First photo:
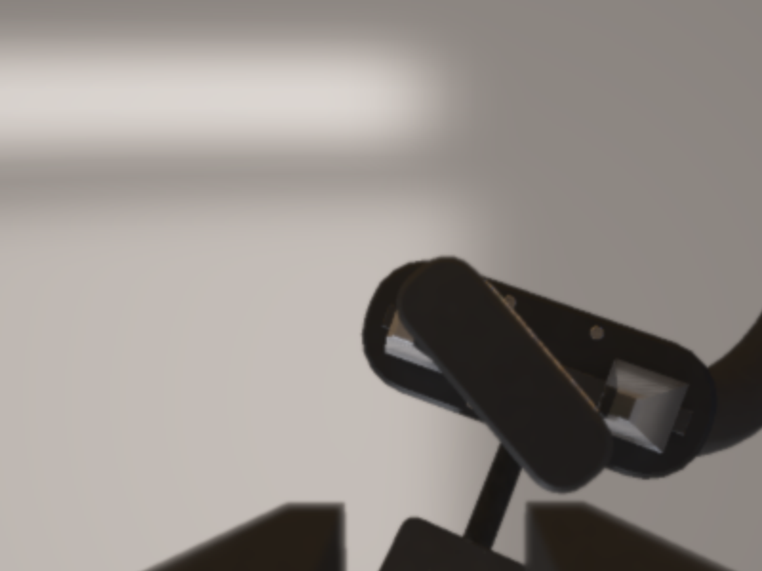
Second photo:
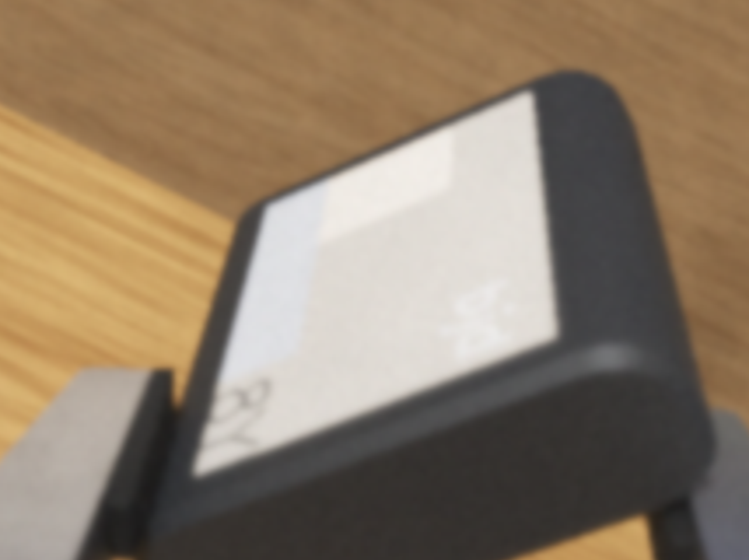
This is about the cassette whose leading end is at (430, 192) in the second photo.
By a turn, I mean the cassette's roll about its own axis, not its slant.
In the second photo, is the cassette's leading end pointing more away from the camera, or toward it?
Away

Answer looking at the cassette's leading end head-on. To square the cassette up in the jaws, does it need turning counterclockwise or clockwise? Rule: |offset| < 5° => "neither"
Counterclockwise

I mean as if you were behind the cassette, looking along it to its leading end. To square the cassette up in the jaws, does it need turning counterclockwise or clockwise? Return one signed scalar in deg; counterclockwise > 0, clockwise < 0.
-30

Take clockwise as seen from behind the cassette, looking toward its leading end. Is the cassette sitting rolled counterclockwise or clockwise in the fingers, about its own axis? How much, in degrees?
Counterclockwise, 30°
